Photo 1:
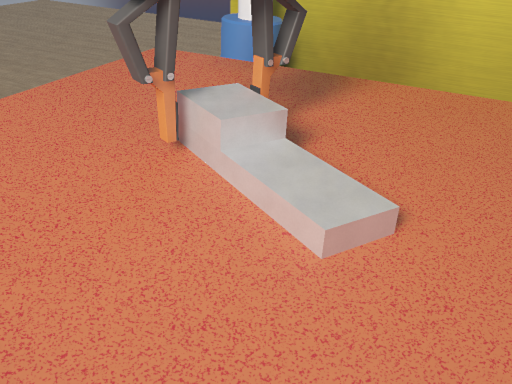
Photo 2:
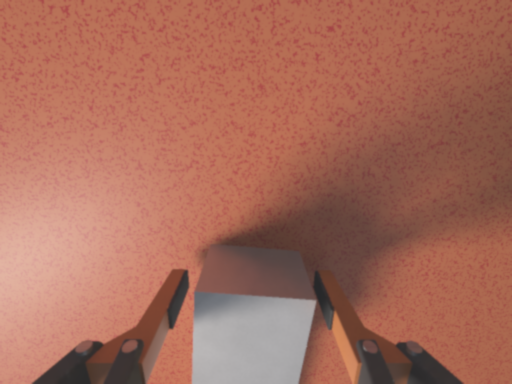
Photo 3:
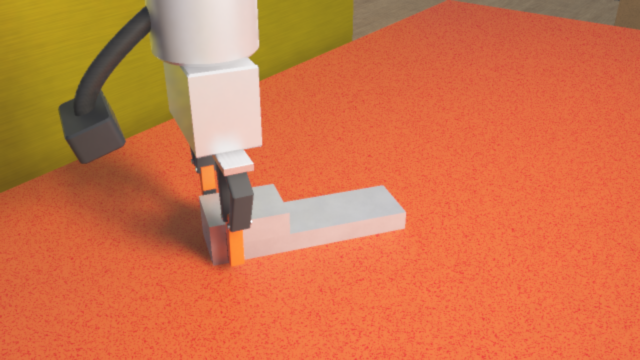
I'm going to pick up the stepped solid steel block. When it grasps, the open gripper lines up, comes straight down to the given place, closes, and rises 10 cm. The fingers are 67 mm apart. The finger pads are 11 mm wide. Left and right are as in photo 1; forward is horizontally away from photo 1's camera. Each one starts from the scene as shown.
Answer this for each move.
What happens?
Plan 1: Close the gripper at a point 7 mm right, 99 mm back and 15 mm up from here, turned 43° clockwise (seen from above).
The fingers miss it, and close on air.
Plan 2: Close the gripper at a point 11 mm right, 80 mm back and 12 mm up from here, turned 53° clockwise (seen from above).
The fingers miss it, and close on air.
